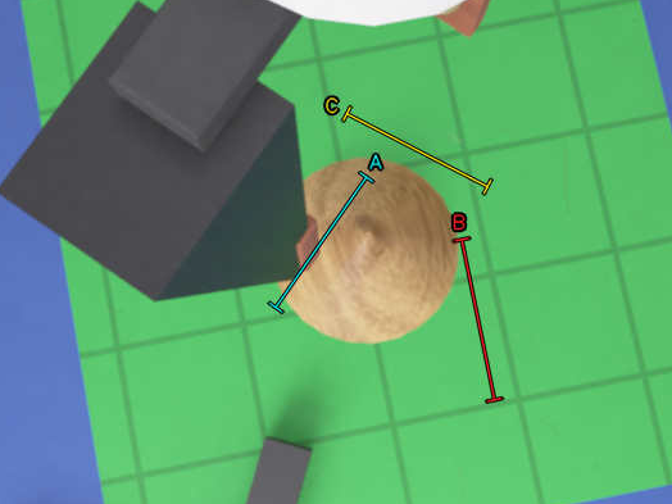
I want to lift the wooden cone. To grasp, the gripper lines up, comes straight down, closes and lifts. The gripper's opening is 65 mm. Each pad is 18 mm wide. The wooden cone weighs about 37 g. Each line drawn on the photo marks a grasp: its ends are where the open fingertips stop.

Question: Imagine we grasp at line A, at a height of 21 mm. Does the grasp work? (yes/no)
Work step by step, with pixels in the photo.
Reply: Open fingertips: (275, 307) and (366, 177)
Way in: clear.
The fingers overlap it by 10 mm from their tips.
They meet a corner or a slope.
That's too steep for friction to hold.
Answer: no
